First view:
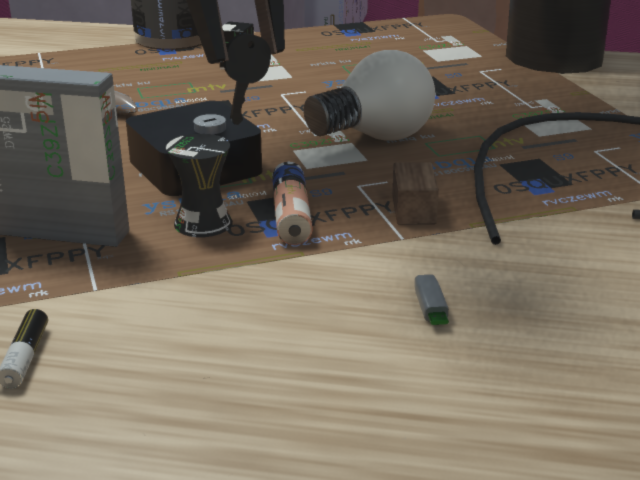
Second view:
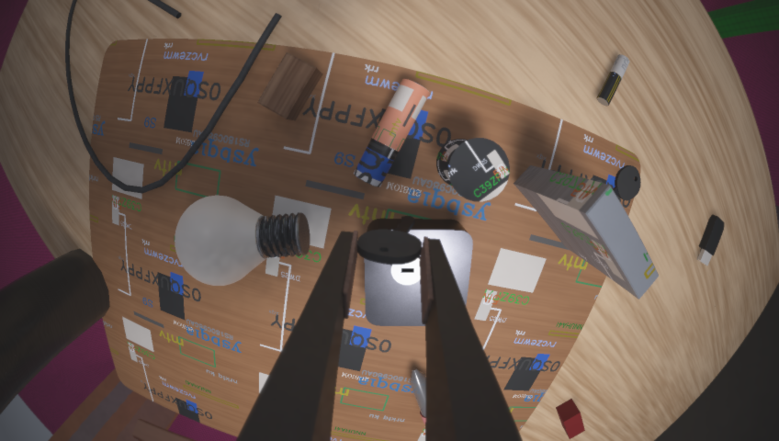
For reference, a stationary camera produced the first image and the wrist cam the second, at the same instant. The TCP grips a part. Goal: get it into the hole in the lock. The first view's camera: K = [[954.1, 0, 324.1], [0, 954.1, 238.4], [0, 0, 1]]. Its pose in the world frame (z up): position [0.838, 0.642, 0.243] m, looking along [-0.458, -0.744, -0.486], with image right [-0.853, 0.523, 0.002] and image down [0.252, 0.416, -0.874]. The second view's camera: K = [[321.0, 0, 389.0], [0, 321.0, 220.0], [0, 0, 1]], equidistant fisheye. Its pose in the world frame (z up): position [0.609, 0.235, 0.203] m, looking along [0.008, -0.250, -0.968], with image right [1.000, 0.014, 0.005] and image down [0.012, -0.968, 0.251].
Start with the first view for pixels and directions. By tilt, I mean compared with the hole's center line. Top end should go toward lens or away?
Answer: toward

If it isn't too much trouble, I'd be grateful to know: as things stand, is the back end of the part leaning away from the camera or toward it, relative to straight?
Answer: Away

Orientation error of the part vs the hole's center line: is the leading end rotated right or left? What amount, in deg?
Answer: left, 13°

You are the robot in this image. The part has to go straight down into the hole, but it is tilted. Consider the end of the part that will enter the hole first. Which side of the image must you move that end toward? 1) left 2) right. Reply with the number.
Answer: 2

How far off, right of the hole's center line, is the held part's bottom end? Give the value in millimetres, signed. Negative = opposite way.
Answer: +15

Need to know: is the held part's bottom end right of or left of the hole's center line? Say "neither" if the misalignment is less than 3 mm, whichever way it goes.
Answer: right

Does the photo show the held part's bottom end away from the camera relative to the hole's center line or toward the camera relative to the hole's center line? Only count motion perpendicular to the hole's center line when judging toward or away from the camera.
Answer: toward

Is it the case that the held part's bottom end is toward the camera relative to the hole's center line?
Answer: yes

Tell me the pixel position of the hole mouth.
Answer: [209, 120]

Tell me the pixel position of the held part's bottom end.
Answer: [235, 124]

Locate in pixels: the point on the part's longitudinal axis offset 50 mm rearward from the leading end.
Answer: [251, 34]

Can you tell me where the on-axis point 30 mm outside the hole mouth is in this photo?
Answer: [206, 71]

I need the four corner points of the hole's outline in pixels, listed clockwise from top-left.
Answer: [202, 120], [214, 118], [216, 119], [204, 122]

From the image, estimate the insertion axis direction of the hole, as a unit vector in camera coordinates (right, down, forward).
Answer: [0.00, 0.87, 0.49]

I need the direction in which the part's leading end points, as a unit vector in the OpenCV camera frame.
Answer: [-0.20, 0.94, 0.27]

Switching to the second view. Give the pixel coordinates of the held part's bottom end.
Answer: [409, 218]

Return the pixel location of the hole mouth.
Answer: [407, 270]

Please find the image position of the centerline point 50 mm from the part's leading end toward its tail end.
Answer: [379, 259]

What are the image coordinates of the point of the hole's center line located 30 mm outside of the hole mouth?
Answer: [410, 294]

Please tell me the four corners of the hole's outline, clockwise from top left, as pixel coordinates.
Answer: [400, 267], [414, 267], [414, 272], [400, 272]

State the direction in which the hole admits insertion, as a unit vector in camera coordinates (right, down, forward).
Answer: [0.00, -0.25, 0.97]

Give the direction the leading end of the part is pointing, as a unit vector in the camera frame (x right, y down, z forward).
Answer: [0.28, -0.32, 0.90]

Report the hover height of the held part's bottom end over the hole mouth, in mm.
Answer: 9 mm

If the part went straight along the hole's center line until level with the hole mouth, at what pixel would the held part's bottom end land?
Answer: [408, 214]

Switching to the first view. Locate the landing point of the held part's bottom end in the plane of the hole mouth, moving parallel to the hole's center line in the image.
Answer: [236, 139]

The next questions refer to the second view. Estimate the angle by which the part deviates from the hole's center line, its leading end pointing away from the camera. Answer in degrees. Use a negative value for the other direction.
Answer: -2

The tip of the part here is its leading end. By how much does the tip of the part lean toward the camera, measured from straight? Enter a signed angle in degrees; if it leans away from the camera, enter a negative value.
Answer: 2°

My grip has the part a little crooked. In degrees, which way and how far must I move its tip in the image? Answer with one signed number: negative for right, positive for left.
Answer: 17°
